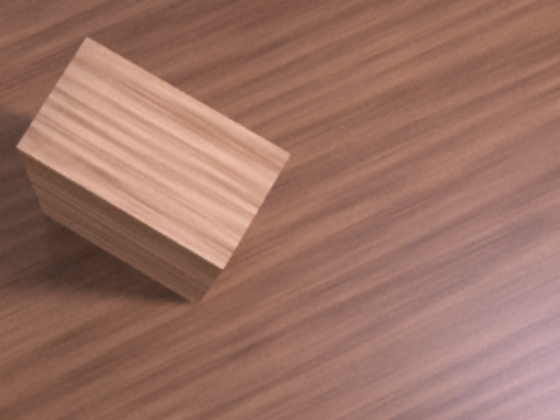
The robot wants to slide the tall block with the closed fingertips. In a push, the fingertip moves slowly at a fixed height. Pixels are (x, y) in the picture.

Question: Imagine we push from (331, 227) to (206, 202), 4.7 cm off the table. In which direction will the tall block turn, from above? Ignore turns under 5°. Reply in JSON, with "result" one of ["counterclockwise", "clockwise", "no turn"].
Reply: {"result": "no turn"}
